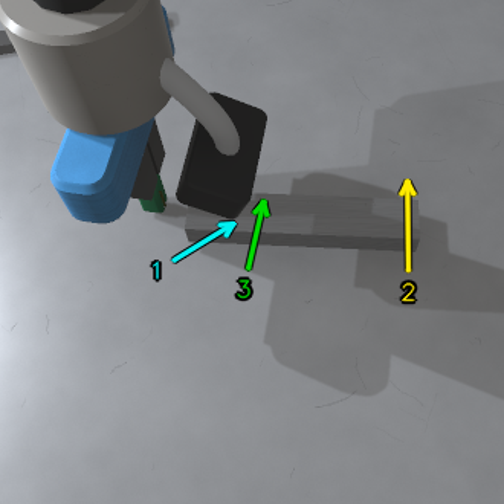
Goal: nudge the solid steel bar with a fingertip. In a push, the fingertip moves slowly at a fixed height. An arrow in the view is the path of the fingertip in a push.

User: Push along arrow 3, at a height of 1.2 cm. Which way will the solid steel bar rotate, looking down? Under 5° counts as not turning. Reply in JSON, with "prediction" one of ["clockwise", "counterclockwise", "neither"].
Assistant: {"prediction": "clockwise"}
